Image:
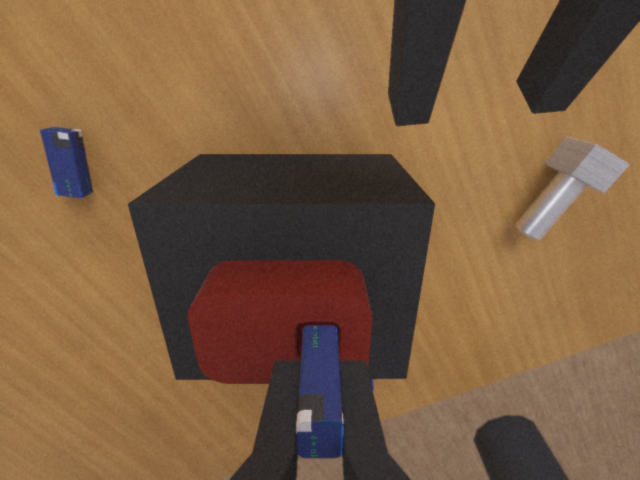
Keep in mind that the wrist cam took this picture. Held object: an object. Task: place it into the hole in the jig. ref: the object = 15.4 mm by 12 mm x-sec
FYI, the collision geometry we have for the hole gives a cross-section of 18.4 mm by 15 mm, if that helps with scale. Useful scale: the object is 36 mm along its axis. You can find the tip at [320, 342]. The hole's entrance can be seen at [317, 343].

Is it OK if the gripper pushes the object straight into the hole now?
Yes. It's lined up and straight, so guide it straight in.
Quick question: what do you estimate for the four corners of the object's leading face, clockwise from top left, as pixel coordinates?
[302, 325], [337, 325], [336, 358], [303, 358]
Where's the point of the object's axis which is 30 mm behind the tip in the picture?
[320, 419]
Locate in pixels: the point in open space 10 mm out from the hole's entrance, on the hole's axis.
[317, 365]
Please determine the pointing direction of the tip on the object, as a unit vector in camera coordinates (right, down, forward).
[0.00, -0.44, 0.90]
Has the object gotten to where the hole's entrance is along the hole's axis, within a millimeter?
yes
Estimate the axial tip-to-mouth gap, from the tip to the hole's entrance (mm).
0.2 mm
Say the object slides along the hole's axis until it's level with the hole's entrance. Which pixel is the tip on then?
[320, 341]
